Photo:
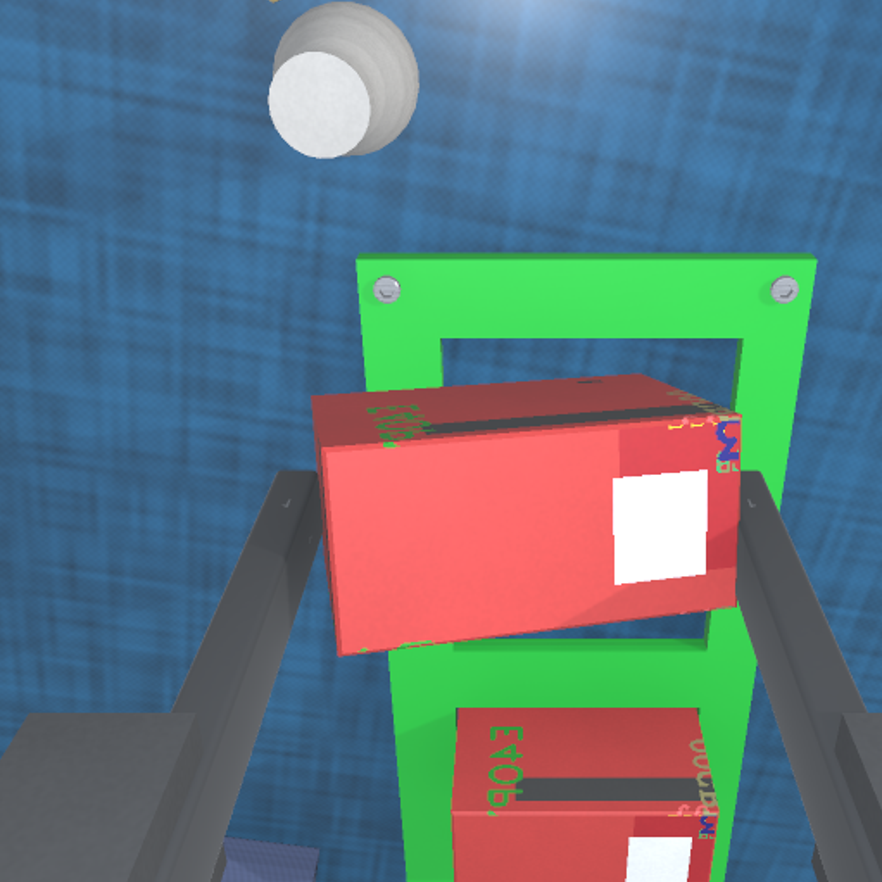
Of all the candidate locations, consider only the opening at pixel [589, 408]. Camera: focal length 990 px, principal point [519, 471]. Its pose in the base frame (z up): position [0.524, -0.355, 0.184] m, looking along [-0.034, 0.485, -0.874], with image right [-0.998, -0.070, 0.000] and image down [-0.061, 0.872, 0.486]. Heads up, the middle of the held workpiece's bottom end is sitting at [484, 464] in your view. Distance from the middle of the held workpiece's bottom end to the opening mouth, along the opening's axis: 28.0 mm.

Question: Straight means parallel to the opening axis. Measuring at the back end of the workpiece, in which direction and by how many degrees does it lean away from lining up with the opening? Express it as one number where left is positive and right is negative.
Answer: -14.0°

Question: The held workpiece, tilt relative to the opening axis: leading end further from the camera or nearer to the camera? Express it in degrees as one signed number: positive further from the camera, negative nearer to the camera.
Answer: 14.7

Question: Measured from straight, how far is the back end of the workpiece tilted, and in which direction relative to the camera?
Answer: 14.7°, toward the camera

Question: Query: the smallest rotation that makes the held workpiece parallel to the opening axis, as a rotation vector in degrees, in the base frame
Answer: [-16, 12, 0]

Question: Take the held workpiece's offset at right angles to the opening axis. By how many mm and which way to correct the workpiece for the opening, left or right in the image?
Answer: 20.0 mm right

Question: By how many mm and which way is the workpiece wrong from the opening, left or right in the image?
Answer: 20.0 mm left

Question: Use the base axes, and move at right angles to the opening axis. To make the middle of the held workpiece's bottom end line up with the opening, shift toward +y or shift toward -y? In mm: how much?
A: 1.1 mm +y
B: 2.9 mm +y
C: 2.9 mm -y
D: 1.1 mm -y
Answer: A

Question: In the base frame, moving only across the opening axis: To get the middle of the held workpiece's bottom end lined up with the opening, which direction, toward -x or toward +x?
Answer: -x

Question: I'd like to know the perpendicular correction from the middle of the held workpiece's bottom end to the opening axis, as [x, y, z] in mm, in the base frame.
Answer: [-20.2, 1.1, 0.0]

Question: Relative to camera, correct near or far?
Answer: Far
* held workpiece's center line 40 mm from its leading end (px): [541, 530]
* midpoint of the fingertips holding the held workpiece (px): [519, 500]
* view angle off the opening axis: 25.8°
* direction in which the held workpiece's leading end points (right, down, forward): [-0.23, -0.23, 0.95]
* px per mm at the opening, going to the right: 5.0
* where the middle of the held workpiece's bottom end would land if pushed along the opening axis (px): [488, 396]
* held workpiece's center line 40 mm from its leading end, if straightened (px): [475, 602]
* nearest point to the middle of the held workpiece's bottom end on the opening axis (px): [599, 477]
